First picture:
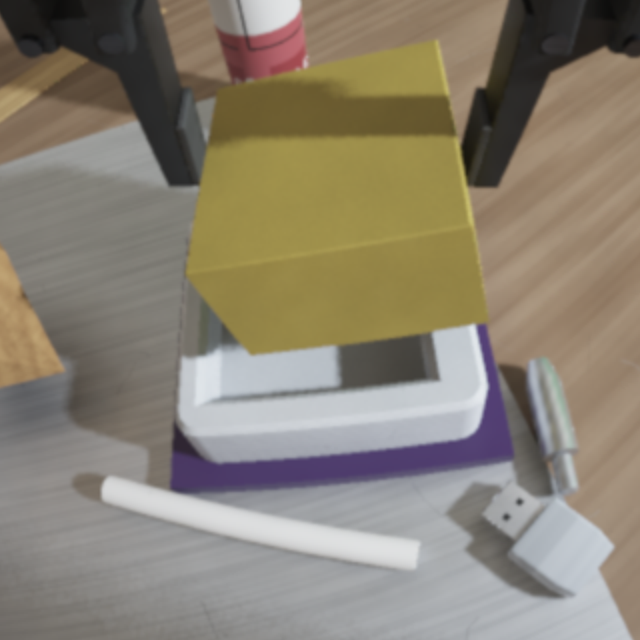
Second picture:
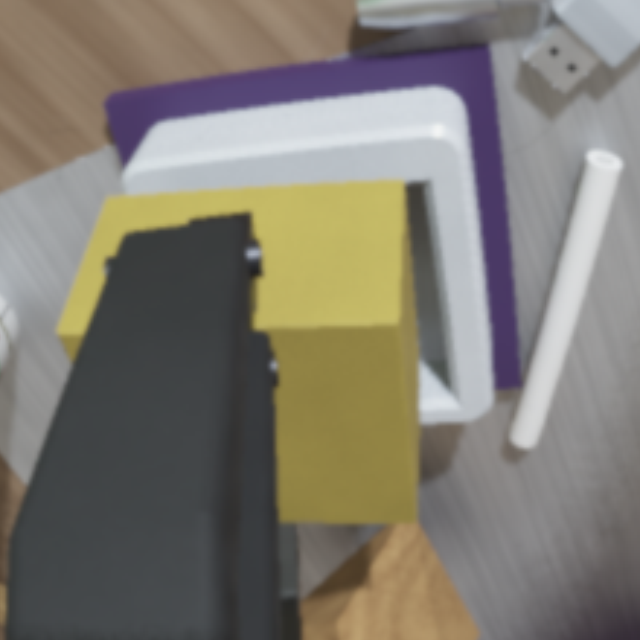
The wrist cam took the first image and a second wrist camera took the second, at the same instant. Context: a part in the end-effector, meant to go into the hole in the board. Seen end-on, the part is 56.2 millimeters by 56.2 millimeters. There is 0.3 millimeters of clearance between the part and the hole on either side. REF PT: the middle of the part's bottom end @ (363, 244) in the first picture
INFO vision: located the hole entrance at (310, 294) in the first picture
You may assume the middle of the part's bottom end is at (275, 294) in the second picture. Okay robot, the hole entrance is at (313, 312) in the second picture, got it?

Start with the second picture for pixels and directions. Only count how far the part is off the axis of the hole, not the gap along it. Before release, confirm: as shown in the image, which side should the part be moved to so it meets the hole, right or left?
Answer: Right

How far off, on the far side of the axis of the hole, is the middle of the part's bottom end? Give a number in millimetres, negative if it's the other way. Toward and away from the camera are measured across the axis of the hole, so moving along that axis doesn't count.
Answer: -13

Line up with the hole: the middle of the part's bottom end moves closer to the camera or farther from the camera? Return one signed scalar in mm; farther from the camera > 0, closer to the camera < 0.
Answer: +13

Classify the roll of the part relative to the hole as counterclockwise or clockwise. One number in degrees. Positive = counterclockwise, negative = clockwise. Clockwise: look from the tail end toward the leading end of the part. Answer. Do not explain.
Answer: -4

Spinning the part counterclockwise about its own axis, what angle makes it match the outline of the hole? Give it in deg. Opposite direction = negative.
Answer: +4

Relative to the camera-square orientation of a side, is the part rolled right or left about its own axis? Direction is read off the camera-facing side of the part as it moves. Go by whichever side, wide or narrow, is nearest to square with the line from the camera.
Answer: left

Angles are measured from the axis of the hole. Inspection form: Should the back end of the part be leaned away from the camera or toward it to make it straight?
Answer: The back end should be leaned 9° toward the camera.

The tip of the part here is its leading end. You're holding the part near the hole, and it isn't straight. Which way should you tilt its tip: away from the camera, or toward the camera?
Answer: away
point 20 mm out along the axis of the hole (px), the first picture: (299, 249)
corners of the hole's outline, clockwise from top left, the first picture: (212, 225), (401, 202), (431, 375), (203, 398)
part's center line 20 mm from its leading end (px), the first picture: (342, 193)
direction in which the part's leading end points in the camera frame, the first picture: [0.28, 0.65, 0.71]
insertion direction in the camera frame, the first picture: [0.12, 0.68, 0.72]
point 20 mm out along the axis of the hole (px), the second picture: (300, 368)
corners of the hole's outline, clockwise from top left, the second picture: (160, 216), (423, 188), (452, 402), (222, 414)
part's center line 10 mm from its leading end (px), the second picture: (269, 330)
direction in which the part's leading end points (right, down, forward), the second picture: [0.13, -0.75, 0.65]
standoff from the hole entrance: 15 mm
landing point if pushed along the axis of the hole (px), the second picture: (286, 254)
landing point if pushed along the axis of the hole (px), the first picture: (367, 278)
